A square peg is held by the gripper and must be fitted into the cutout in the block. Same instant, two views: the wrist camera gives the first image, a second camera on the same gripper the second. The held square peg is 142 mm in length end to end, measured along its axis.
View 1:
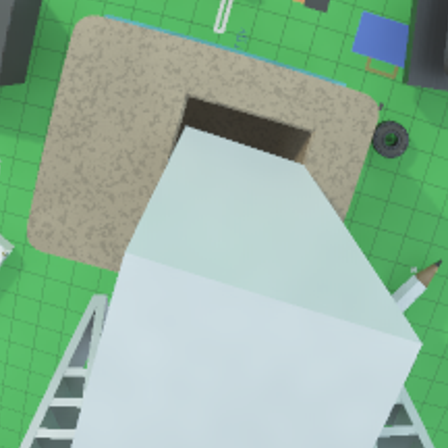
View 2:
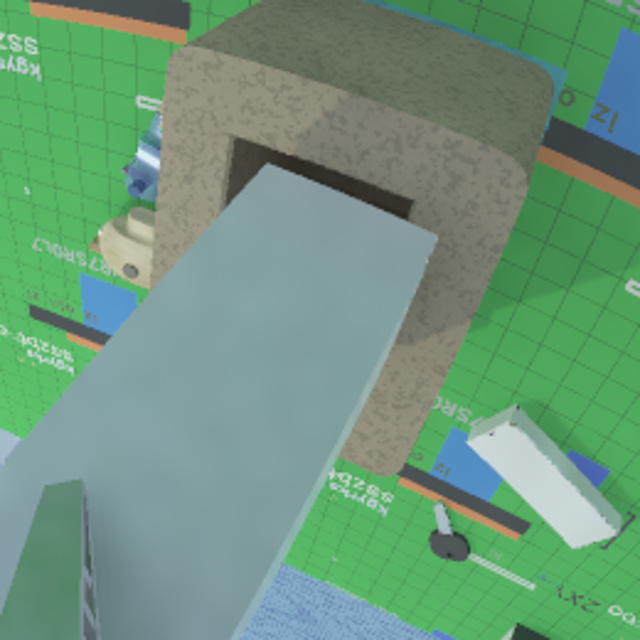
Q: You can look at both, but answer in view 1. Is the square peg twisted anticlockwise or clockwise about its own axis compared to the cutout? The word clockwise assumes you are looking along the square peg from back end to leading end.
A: clockwise
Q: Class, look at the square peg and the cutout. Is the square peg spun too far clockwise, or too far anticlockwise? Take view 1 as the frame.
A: clockwise
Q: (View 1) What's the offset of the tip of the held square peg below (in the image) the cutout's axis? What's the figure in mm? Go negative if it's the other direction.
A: 8.4
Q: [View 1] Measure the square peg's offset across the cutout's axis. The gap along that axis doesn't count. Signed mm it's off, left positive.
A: 2.5 mm
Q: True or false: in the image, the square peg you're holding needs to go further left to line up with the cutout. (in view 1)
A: False
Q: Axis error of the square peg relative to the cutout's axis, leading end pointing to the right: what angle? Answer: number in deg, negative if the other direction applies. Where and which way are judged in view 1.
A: 2
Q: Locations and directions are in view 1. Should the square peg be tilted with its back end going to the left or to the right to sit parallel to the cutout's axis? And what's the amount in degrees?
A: right, 2°
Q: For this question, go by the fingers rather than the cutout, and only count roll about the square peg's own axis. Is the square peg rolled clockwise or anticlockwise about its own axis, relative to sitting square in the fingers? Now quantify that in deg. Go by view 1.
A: clockwise, 19°
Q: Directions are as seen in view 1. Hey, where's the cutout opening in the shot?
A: (232, 176)
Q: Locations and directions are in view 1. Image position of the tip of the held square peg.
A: (225, 203)
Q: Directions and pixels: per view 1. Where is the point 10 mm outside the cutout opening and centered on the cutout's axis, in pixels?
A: (234, 181)
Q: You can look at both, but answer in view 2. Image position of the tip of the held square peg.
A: (330, 266)
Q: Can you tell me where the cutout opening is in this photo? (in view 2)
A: (303, 244)
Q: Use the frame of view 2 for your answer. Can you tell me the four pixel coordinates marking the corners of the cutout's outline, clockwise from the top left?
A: (233, 137), (412, 203), (364, 344), (212, 280)
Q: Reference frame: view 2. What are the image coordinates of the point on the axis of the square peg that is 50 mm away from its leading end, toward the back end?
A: (245, 398)
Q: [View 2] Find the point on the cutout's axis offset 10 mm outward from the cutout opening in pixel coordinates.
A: (289, 263)
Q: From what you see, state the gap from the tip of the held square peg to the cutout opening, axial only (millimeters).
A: 4.6 mm
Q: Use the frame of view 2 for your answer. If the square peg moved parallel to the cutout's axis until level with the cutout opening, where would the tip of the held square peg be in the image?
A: (336, 257)
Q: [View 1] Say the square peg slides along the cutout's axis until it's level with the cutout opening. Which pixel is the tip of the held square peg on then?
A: (225, 200)
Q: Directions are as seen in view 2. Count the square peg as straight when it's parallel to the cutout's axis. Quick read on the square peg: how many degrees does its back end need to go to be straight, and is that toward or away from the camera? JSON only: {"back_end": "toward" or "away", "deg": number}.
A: {"back_end": "toward", "deg": 2}
